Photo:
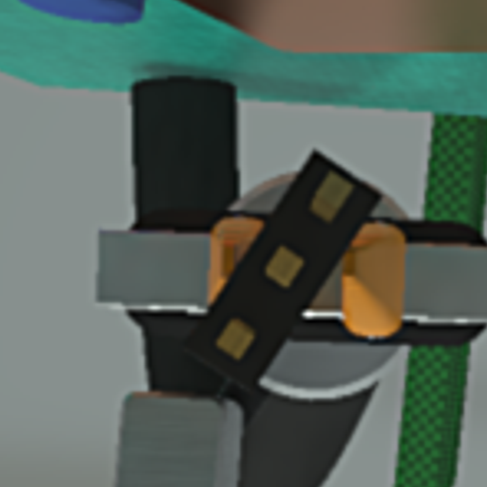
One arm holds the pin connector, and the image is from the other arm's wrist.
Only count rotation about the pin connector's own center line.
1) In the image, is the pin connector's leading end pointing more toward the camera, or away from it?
Toward
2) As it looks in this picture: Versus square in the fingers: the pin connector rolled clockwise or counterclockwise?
Clockwise
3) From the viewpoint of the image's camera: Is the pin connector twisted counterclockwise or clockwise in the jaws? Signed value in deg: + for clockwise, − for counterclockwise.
31.1
